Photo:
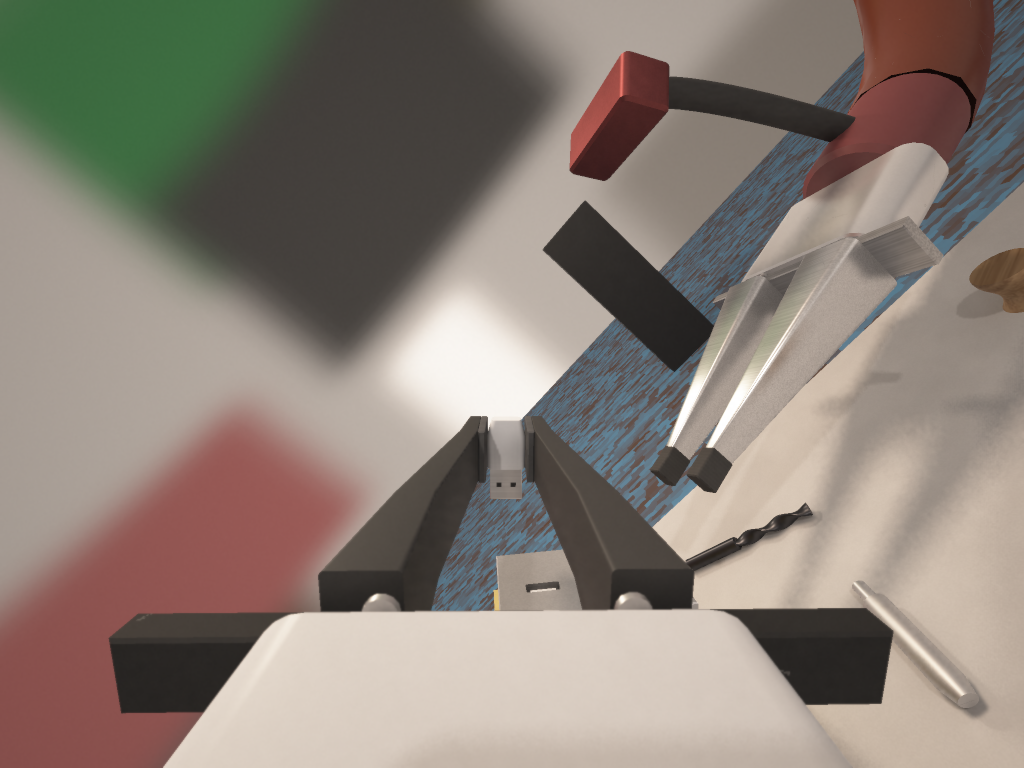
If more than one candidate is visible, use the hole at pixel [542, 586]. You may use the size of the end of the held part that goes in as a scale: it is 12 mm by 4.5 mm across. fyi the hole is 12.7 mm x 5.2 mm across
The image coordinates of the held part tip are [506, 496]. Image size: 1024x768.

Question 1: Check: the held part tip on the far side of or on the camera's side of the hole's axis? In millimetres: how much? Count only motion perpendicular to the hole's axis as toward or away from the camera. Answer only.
9.2 mm to the far side
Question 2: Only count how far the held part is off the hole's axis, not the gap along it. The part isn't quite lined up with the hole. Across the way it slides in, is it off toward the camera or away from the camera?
away
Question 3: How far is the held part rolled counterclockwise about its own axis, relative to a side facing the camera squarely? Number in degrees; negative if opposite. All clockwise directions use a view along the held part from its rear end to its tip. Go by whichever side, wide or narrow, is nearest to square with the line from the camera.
0
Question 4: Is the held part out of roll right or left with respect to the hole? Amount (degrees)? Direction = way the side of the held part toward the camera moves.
3 deg left
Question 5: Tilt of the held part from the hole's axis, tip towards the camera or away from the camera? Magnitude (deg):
0 deg
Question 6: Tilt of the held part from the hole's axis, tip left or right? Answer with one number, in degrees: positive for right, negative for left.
-4
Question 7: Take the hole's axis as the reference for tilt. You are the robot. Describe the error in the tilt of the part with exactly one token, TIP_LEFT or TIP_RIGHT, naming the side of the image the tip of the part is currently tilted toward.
TIP_LEFT
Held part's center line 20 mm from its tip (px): [506, 446]
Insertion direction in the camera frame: [0.06, 0.98, 0.18]
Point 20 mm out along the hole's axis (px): [539, 537]
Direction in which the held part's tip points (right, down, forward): [-0.01, 0.98, 0.17]
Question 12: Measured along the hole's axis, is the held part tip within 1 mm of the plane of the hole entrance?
No
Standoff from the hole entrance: 32.7 mm
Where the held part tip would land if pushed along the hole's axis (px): [511, 574]
